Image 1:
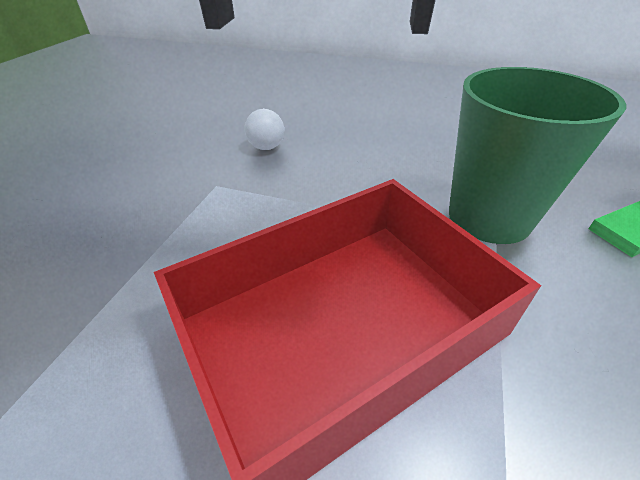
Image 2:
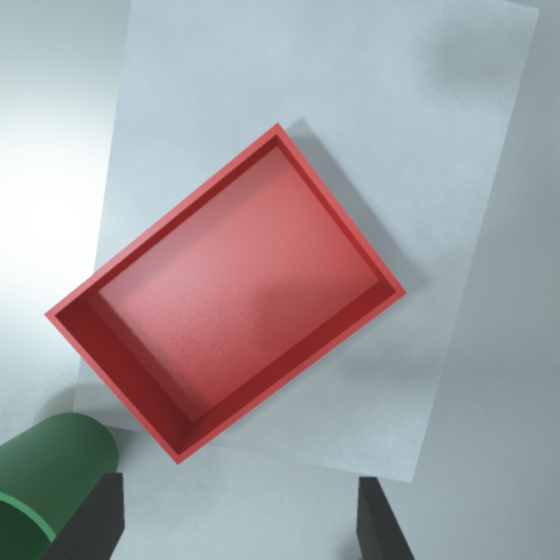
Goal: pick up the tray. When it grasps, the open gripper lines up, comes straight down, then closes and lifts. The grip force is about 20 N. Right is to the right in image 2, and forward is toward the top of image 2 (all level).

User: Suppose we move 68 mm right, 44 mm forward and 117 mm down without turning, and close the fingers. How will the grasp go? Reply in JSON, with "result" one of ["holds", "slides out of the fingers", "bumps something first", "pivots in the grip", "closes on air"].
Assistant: {"result": "holds"}
